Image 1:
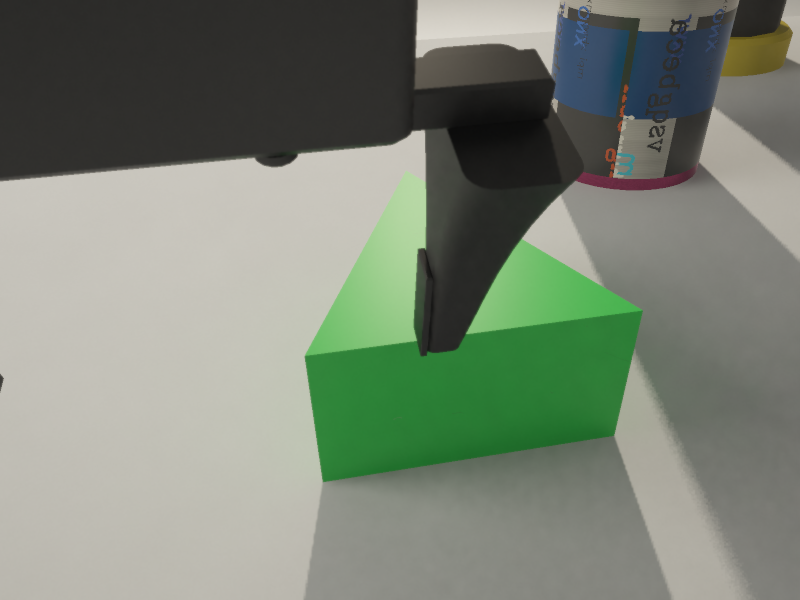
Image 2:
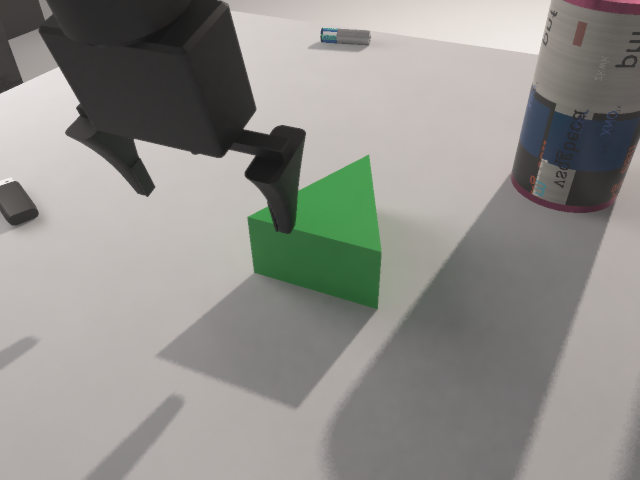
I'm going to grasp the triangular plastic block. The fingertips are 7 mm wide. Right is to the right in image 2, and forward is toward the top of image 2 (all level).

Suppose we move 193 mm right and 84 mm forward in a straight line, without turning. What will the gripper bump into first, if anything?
The can
